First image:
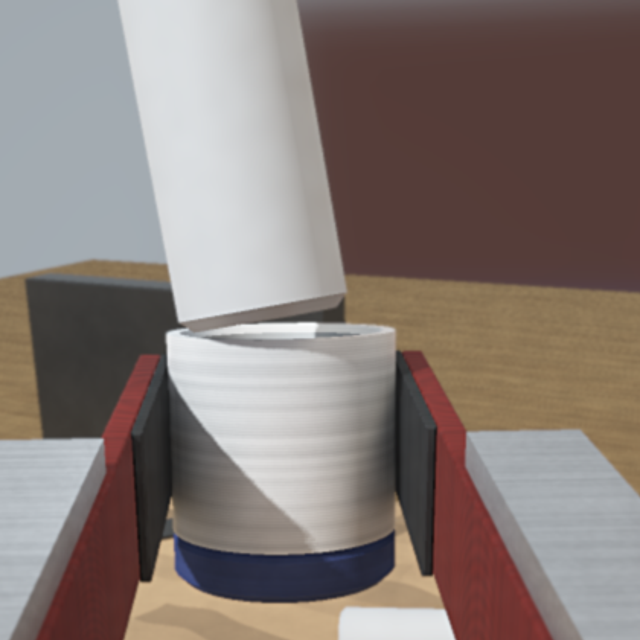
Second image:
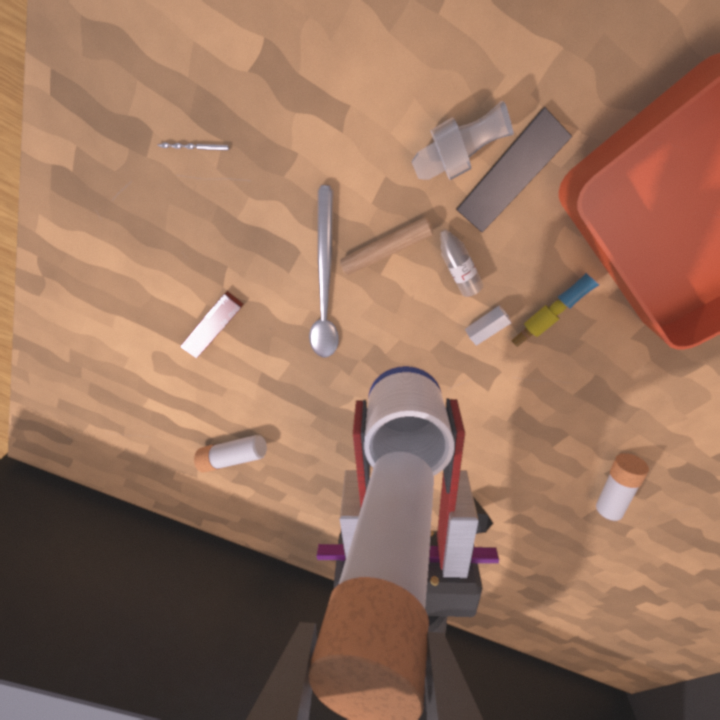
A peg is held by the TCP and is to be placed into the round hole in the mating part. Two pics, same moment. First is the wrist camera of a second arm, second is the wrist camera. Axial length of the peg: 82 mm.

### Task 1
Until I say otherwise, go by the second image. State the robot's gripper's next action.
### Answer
Tilt the peg's back end 9 deg right and 3 deg farther from the camera, pivoting on its tip. Move the peg 3.2 mm right and 12.1 mm closer to the camera. Then slide it straight in.
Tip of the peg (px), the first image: x=265, y=319
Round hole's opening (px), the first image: x=281, y=330
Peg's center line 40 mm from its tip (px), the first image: x=219, y=64
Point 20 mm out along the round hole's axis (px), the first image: x=279, y=211
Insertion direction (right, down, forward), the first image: [0.02, 0.99, 0.14]
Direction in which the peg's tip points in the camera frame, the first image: [0.18, 0.98, 0.10]
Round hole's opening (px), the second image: x=408, y=448
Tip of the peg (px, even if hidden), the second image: x=403, y=474
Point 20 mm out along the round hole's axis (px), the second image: x=411, y=481
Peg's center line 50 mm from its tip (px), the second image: x=384, y=577
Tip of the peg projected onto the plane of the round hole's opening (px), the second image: x=403, y=469
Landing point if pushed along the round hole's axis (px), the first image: x=265, y=336
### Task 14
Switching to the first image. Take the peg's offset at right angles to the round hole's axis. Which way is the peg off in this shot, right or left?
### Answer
It's off to the left.
